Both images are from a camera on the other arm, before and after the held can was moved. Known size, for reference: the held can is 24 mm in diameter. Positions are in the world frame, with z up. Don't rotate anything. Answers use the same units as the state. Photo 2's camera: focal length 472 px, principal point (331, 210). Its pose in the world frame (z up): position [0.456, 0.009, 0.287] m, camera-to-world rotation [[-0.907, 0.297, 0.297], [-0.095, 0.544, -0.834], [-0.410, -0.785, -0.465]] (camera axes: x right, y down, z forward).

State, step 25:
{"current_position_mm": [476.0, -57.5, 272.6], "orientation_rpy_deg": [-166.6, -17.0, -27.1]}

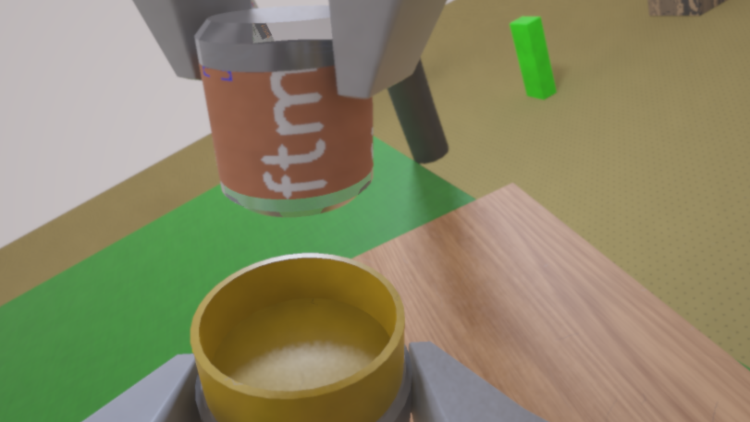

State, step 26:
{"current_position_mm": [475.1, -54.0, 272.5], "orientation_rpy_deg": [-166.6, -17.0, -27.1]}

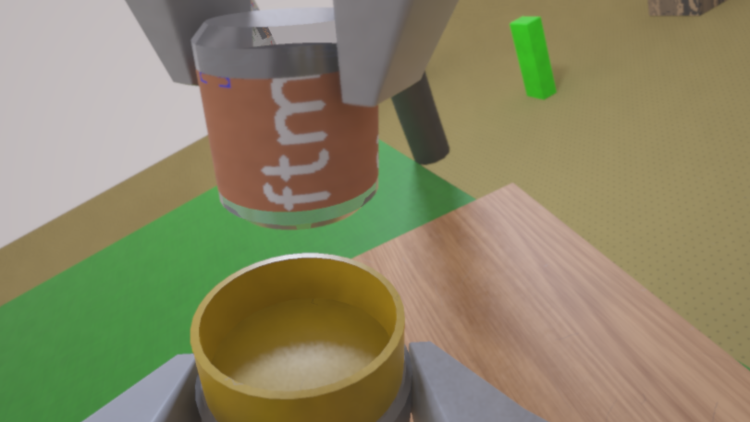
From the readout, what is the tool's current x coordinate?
475.1 mm

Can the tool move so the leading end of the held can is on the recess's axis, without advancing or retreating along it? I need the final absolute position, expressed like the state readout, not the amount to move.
[476.3, -50.3, 273.3]
